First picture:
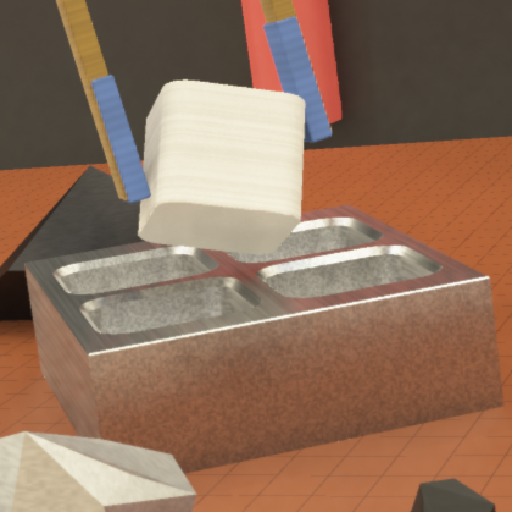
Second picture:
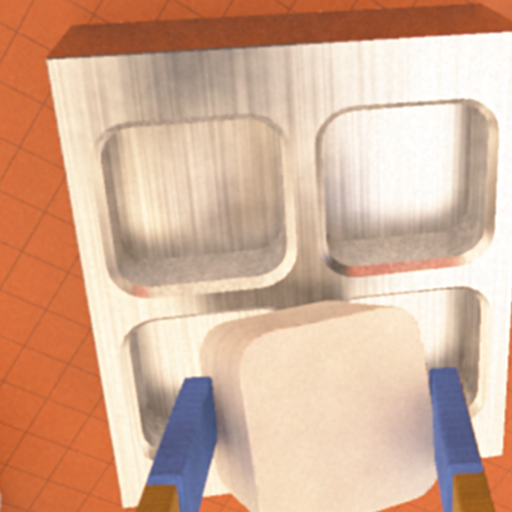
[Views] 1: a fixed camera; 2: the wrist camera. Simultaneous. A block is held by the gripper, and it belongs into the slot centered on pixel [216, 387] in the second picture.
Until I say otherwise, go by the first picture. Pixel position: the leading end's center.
[217, 229]

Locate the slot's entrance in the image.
[169, 304]

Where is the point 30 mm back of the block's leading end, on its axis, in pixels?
[223, 121]

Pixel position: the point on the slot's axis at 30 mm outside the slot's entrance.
[152, 189]

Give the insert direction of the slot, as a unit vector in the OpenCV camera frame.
[0.13, 0.98, 0.17]

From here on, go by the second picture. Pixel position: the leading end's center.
[289, 393]

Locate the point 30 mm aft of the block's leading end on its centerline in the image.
[339, 414]

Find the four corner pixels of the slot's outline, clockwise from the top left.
[124, 328], [291, 310], [300, 440], [145, 461]

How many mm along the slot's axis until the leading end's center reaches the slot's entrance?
16 mm

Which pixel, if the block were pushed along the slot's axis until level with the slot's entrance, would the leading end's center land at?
[283, 354]

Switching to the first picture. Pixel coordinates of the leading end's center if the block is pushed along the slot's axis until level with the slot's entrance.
[225, 286]

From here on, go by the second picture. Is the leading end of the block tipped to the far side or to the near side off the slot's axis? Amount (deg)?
far side, 27°

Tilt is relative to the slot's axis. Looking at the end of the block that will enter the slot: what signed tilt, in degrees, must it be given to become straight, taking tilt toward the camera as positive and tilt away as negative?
27°

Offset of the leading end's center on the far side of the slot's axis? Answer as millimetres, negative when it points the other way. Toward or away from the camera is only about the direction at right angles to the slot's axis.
-8

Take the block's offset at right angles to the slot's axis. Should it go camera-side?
No.

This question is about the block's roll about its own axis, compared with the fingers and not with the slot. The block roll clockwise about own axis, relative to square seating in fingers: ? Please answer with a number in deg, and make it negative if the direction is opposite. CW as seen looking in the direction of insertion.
-8

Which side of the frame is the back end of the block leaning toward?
Right

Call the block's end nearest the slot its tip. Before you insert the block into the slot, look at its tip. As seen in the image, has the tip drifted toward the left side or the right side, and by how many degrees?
The left side, 16 degrees

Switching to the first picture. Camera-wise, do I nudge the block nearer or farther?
nearer

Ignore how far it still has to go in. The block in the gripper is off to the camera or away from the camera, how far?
Away from the camera, 10 mm.

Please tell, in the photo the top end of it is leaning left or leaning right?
right

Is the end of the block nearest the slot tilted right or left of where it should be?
left
